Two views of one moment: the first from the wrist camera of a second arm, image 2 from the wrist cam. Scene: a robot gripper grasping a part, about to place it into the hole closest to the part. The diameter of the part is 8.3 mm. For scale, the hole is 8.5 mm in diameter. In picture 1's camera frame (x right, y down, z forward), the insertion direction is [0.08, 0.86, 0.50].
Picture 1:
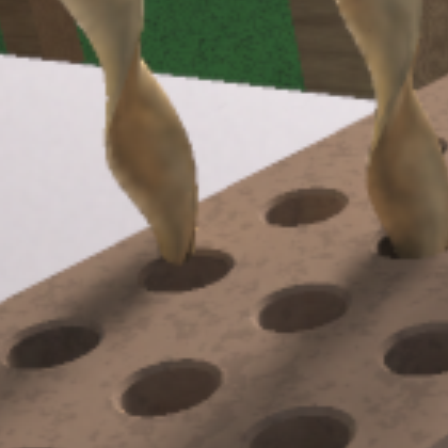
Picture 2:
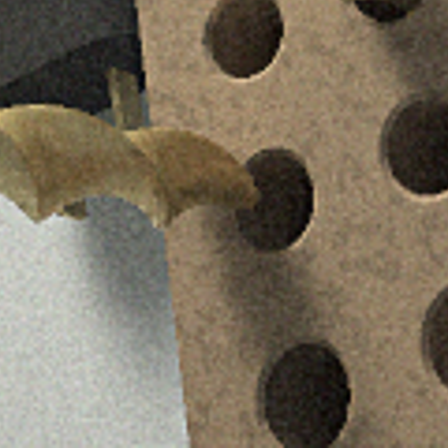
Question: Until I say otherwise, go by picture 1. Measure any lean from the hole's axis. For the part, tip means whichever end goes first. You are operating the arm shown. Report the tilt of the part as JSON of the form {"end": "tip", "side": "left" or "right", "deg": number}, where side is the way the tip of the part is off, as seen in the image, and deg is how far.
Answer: {"end": "tip", "side": "right", "deg": 3.0}
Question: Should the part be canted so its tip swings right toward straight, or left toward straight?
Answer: Left
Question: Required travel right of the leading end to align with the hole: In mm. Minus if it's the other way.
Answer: 0
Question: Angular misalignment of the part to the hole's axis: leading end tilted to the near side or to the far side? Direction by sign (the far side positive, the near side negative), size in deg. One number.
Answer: 6.9
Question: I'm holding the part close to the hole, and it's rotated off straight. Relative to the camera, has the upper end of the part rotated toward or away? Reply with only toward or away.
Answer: toward
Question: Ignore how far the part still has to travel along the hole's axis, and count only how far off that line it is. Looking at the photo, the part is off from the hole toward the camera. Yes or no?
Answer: No
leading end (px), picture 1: x=177, y=243
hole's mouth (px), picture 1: x=186, y=270
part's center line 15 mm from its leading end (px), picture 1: x=137, y=115
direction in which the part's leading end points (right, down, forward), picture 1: [0.09, 0.79, 0.61]
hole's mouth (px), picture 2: x=271, y=202
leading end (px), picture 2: x=222, y=184
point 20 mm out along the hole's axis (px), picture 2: x=161, y=169
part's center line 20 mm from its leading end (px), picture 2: x=125, y=173
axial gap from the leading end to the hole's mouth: 1 mm
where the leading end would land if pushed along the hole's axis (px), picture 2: x=225, y=185
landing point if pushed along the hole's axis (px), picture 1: x=178, y=249
